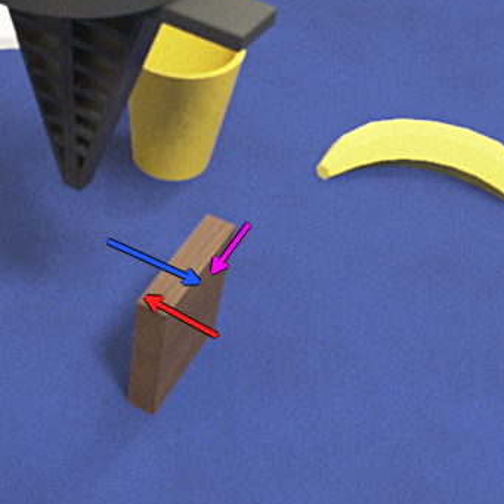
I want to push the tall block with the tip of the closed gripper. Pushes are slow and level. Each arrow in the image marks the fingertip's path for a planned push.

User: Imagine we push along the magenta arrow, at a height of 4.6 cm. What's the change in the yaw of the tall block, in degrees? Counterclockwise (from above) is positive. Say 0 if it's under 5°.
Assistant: 0
